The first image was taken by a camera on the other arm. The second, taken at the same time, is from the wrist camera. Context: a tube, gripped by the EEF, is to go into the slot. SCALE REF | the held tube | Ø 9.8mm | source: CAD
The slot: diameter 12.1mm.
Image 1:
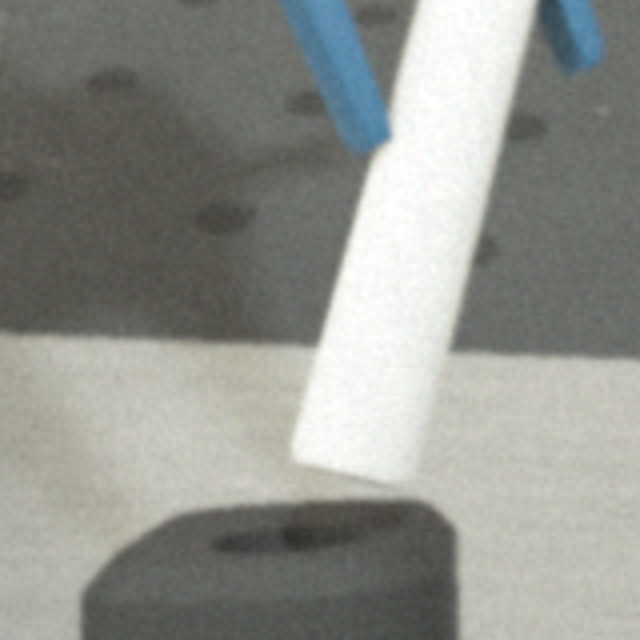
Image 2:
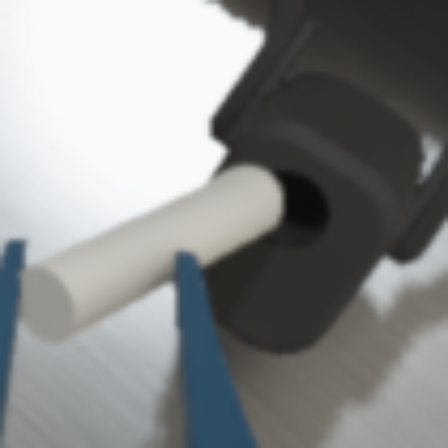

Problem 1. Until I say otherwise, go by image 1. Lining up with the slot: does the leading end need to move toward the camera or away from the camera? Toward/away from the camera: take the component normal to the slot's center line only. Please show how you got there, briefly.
Image 1: leading end at (350,476), slot at (291,539)
Image 2: leading end at (255,196), slot at (287,210)
Let g be the gap along the axis, d the offset away from image 1's camera, and s the offset to the right in image 1
s ≈ 4.5 mm
In image 1 it looks 4.1 mm out along the axis: 0.99 g + 0.15 d = 4.1
In image 2 it looks 0.7 mm out along the axis: 0.4 g + 0.91 d + 0.08 s = 0.7
Solving: g = 4.4 mm, d = -1.6 mm
So: Away
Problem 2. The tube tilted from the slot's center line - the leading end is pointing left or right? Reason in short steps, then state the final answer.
Leading end at (350,476)
30 mm back along its center line: (449,108)
If it were straight, that would be at (342,84)
The difference has a component of 108.8 px right
At about 12.11 px/mm, that's 108.8 / 12.11 = 9.0 mm
Its rear end leans asin(9.0 / 30) = 17° that way, so its leading end points left
So: Left
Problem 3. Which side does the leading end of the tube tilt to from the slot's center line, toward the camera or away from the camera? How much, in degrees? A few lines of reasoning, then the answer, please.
If it were straight, the tube would be seen about 84° from end-on
It's seen about 92° from end-on
Its rear end leans 92 - 84 = 8° away from the camera, so its leading end points toward the camera
So: Toward, 8°
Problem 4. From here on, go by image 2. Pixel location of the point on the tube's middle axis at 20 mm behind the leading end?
(171,239)
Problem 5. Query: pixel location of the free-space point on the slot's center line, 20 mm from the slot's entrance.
(253,262)
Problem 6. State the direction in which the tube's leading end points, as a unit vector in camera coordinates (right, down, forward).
[0.71, -0.23, 0.67]
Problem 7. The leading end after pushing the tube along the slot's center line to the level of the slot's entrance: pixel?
(262,186)
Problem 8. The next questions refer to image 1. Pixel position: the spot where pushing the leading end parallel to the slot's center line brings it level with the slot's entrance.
(351,537)
